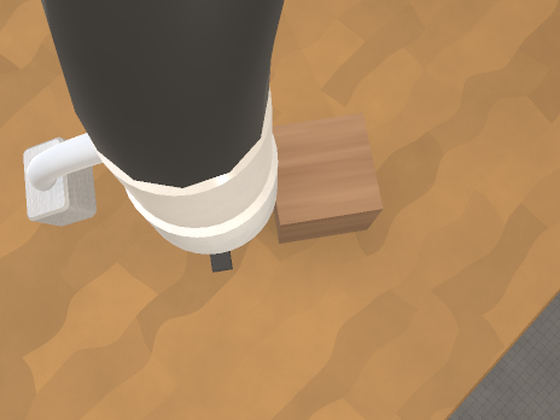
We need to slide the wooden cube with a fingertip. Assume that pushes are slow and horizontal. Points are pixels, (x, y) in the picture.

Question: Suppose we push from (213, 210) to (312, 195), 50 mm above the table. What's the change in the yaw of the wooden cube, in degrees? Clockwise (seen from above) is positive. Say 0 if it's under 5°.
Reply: -11
